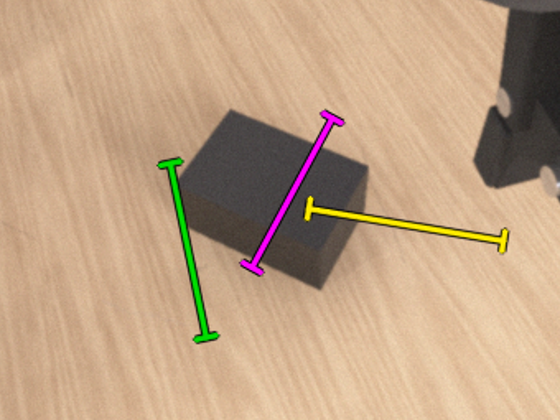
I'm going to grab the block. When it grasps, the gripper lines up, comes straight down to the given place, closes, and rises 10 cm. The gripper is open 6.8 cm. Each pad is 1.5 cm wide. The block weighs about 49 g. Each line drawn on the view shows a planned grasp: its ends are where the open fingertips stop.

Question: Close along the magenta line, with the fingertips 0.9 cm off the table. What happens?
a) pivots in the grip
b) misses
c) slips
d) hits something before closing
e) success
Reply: e
